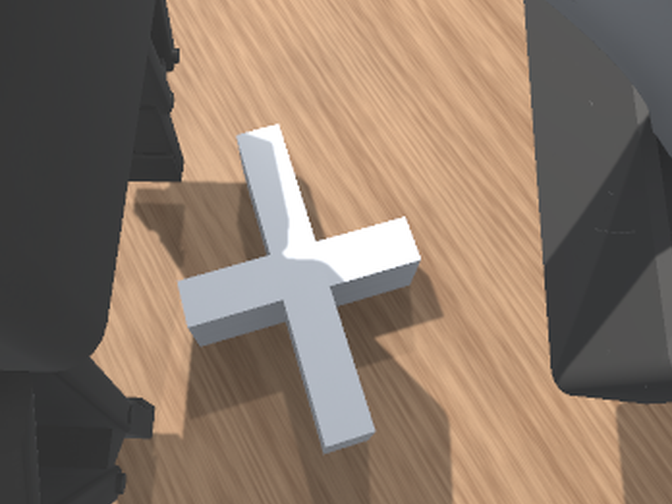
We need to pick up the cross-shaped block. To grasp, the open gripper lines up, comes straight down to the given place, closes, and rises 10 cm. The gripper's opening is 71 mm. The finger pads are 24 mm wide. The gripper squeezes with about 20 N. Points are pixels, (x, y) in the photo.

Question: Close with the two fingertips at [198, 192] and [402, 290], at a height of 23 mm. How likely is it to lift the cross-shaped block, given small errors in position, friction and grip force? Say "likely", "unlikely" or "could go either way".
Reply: could go either way
